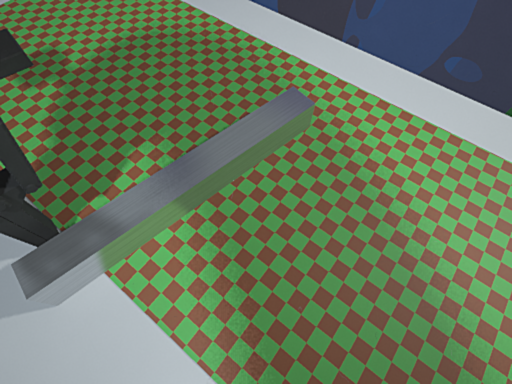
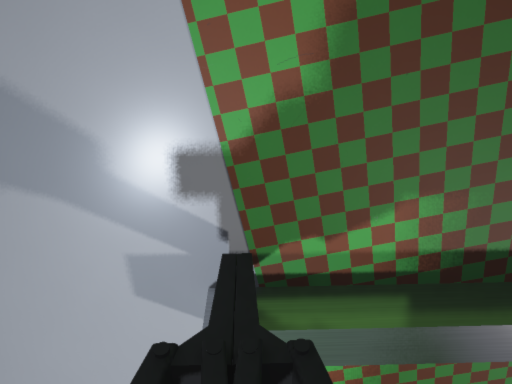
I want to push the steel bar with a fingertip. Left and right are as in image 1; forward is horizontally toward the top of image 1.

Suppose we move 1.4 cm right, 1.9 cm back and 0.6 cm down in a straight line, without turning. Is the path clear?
No
